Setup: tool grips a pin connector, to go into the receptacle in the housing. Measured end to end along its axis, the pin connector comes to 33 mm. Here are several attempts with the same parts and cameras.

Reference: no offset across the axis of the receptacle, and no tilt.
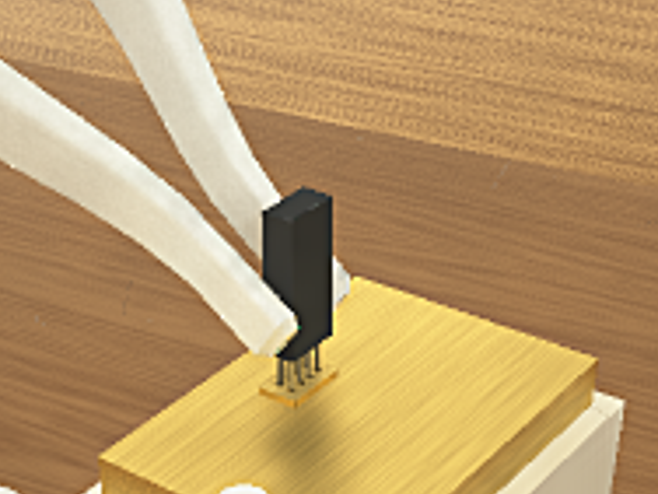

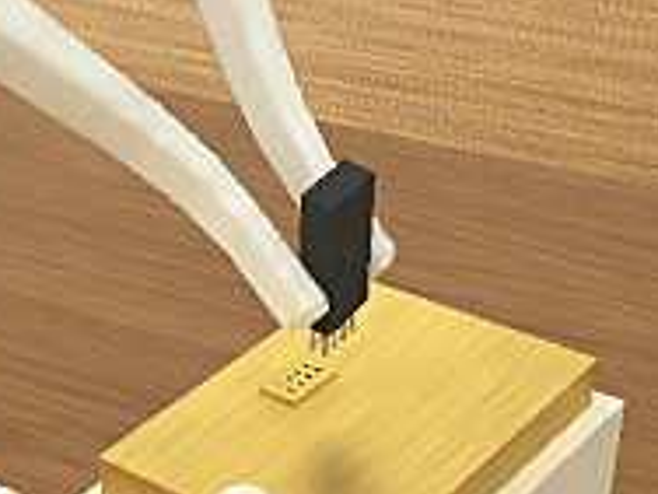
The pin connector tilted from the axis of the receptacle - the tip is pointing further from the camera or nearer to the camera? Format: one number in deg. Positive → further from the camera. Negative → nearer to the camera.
13
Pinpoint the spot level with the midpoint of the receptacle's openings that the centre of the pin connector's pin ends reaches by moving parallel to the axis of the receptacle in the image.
[332, 386]
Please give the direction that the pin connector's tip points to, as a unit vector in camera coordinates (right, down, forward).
[0.03, 0.61, 0.79]

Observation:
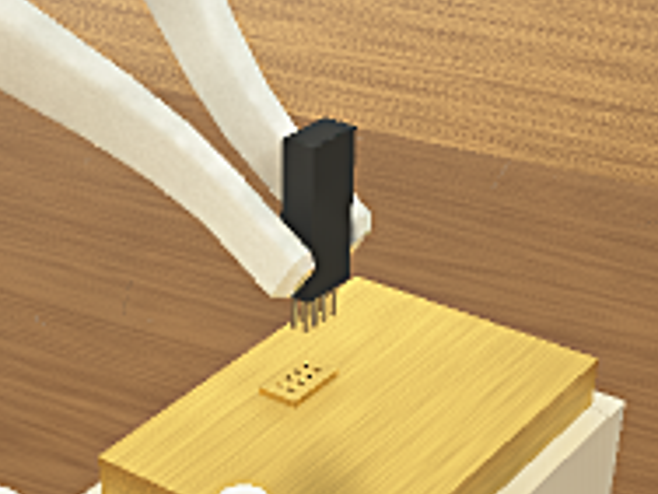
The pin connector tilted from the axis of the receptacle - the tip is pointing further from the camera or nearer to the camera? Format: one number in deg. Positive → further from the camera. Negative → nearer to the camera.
-2
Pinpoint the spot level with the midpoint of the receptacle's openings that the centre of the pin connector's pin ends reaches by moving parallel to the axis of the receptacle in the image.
[313, 387]
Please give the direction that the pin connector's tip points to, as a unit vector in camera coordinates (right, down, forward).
[0.01, 0.80, 0.60]

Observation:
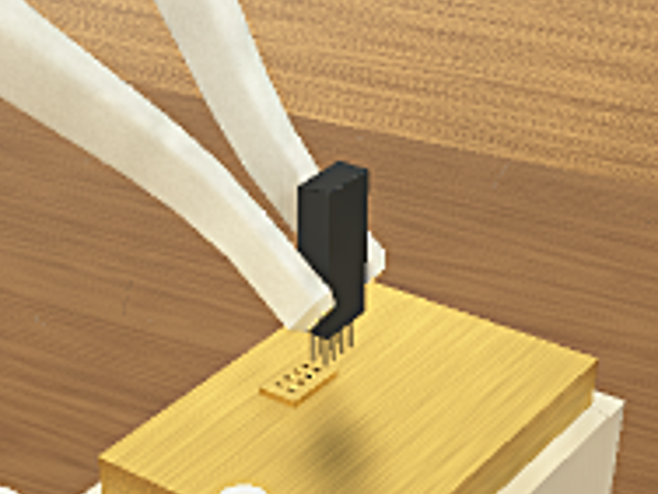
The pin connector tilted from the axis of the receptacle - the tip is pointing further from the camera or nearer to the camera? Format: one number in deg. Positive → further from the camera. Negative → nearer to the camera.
0
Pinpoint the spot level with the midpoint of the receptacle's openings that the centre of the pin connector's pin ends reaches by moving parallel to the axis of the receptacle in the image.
[331, 374]
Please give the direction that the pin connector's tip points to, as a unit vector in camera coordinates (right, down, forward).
[0.04, 0.77, 0.64]

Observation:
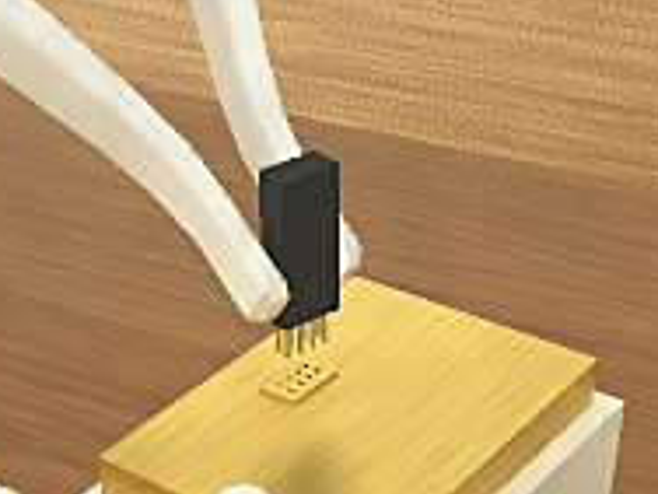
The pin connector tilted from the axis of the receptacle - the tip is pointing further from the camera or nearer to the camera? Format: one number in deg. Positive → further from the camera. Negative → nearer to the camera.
1
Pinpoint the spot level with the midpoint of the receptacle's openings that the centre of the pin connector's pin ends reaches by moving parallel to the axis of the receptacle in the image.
[302, 389]
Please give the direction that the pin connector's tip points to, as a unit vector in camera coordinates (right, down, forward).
[0.05, 0.76, 0.65]

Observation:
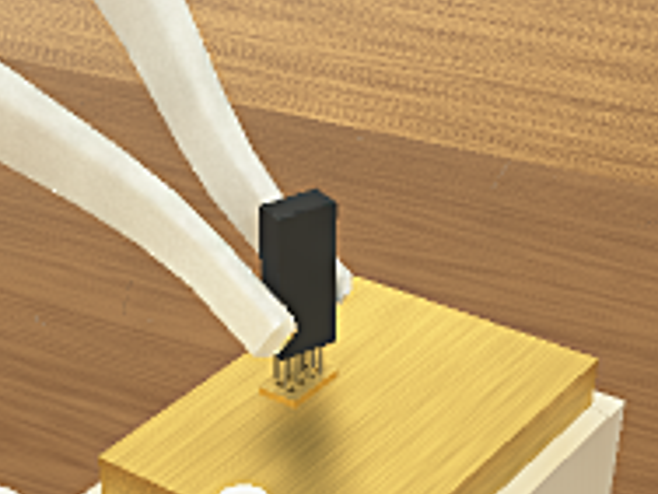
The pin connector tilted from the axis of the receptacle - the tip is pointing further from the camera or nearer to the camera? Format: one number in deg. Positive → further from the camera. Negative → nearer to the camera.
0
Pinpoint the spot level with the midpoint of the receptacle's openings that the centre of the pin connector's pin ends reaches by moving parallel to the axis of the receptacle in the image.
[299, 376]
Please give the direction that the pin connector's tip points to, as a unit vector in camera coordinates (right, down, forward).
[0.04, 0.77, 0.64]

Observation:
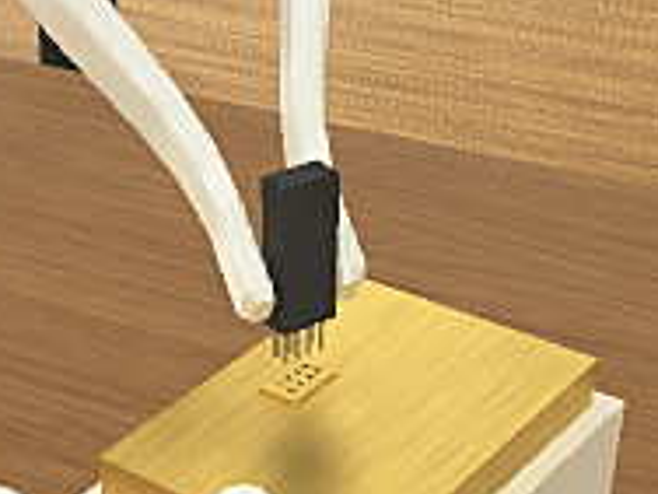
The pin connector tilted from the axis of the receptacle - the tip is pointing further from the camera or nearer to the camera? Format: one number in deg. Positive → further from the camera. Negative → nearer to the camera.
-1
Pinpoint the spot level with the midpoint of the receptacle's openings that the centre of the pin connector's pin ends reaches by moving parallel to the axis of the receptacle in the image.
[298, 377]
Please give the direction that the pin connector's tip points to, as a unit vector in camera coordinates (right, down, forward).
[0.02, 0.79, 0.62]
